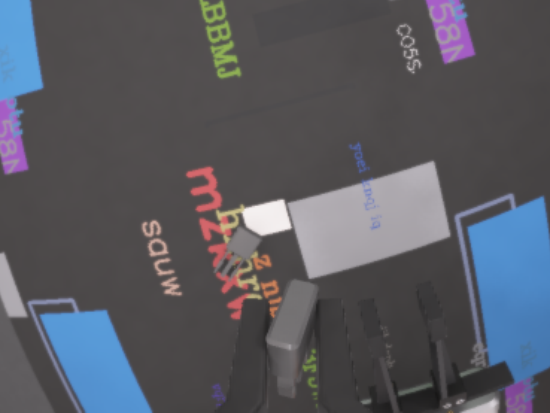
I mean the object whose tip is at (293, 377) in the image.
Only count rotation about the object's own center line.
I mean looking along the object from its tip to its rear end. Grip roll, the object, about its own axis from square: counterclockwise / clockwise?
counterclockwise
